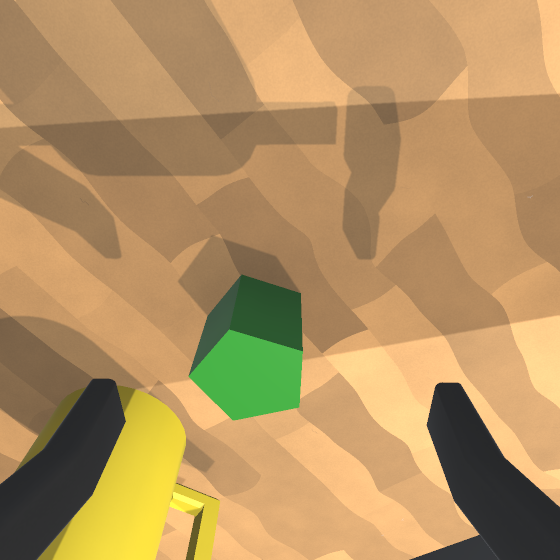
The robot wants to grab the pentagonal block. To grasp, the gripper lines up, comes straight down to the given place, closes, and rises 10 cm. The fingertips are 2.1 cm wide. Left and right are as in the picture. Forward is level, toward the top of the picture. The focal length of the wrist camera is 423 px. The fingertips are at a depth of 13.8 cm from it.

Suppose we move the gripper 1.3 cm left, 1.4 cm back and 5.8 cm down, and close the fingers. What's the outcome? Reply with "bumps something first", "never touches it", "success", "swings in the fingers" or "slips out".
success

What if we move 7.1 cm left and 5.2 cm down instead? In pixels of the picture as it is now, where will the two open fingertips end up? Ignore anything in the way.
[2, 313] and [231, 314]
